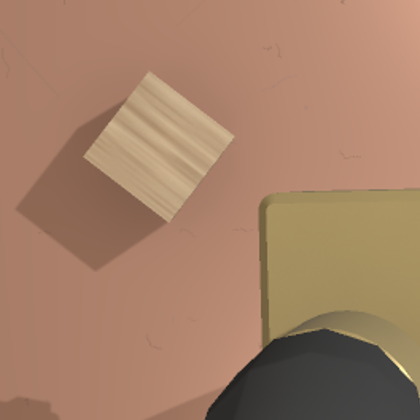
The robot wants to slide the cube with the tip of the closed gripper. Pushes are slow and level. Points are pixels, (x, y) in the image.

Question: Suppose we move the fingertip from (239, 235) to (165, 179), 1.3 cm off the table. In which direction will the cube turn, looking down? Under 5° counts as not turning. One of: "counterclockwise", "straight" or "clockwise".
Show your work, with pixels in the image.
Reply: In the image, it goes mostly left.
The center of mass is at (161, 148).
The push's line passes below the center of mass.
Pushing left, below the center of mass, turns it clockwise.
Answer: clockwise
